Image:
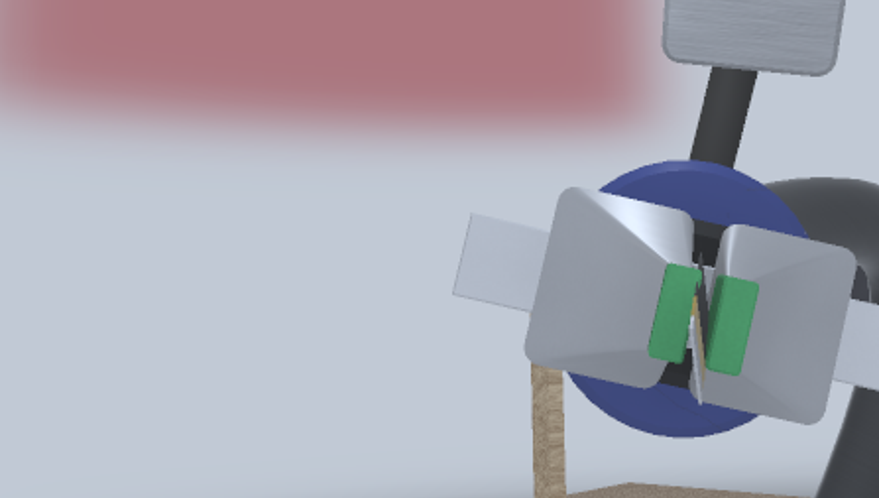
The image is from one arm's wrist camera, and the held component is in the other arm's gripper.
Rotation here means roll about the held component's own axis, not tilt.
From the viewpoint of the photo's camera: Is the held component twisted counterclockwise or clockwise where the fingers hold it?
counterclockwise
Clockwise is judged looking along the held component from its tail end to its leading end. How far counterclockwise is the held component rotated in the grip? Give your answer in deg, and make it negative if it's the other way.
-19
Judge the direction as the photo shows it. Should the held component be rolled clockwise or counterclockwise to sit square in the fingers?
clockwise
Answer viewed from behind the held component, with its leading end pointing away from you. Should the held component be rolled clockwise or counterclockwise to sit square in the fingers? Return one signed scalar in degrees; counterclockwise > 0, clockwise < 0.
19
